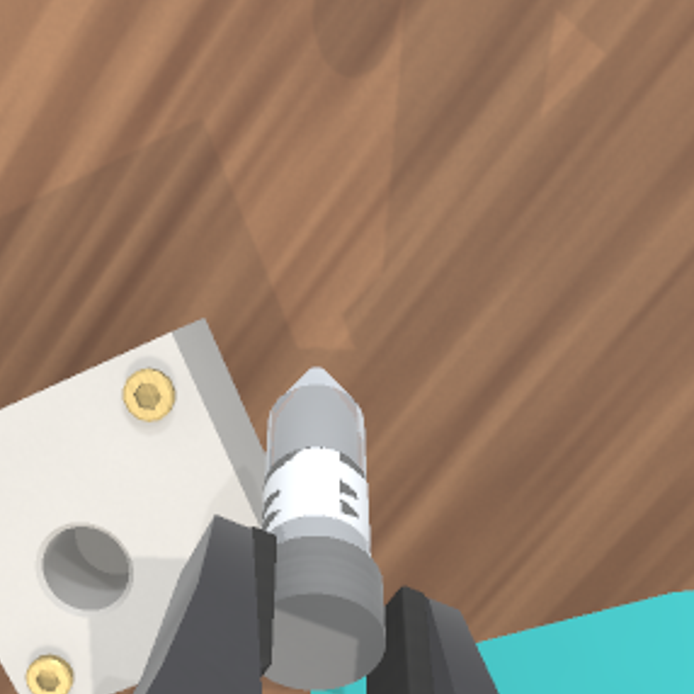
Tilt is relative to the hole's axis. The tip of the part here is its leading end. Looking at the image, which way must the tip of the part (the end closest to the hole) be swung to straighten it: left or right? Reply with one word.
right
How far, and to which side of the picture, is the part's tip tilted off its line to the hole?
2° to the left
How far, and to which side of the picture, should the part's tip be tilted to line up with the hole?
2° to the right
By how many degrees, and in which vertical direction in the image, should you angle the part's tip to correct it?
27° down
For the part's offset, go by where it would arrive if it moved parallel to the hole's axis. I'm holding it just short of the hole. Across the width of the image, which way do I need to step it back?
To the left.
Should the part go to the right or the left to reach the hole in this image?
The left
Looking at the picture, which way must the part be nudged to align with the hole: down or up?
Down
